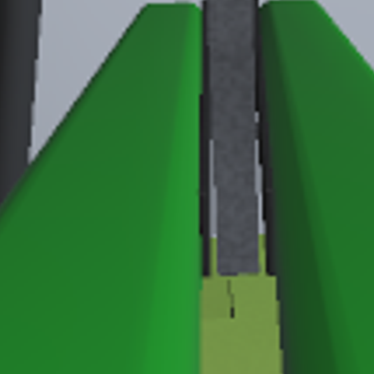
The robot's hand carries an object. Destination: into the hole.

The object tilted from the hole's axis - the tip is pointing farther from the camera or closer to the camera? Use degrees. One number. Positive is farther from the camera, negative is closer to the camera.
0
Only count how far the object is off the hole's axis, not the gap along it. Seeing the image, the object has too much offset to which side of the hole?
The right
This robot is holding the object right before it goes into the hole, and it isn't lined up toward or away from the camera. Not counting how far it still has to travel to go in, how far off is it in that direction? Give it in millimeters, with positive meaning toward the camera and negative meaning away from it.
-1 mm
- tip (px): (237, 256)
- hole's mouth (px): (205, 293)
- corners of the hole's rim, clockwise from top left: (178, 271), (228, 266), (234, 317), (181, 322)
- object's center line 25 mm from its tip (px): (231, 50)
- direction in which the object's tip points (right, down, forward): [0.01, 0.94, 0.34]
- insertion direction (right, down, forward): [0.03, 0.94, 0.34]
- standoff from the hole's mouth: 4 mm
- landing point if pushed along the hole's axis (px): (239, 285)
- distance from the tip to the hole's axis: 4 mm
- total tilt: 1°
